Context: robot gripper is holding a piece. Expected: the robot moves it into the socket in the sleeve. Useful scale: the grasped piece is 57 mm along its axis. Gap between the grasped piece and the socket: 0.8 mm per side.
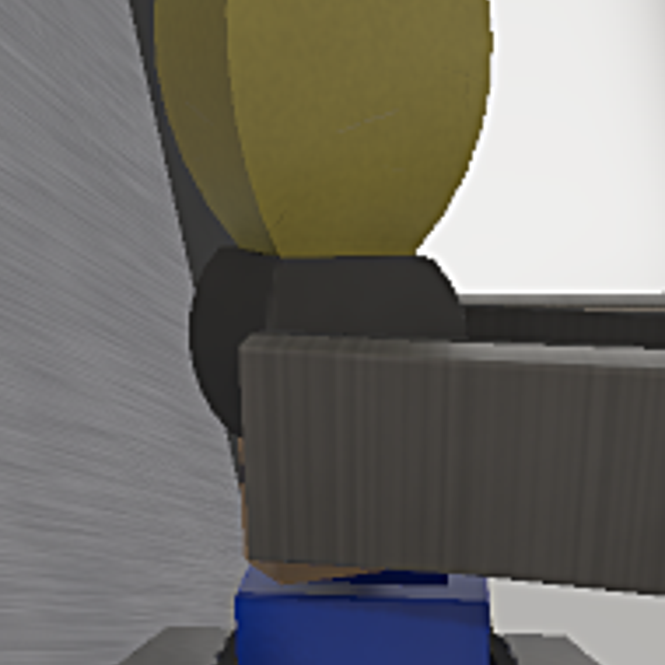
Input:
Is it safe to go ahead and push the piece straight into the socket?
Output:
No. Roll the piece 31° clockwise, as seen from its rear end. Move the piece 3.6 mm right and 4.7 mm away from the camera. Then guide it straight in.
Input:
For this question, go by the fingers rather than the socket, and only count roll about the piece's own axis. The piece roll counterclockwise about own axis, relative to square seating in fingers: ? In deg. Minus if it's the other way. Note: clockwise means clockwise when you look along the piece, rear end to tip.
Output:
31
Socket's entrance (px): (368, 569)
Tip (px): (330, 564)
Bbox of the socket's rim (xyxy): [282, 552, 448, 586]
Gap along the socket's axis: 1.8 mm
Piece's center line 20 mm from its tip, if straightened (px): (327, 343)
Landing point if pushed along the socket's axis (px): (331, 583)
